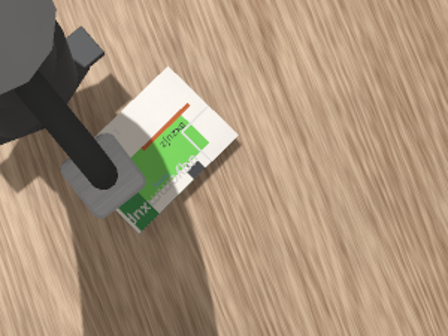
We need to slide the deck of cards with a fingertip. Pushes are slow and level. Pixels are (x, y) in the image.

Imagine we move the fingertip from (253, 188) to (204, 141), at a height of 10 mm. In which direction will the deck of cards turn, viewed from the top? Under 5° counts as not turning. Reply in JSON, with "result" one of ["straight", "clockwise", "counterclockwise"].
{"result": "counterclockwise"}
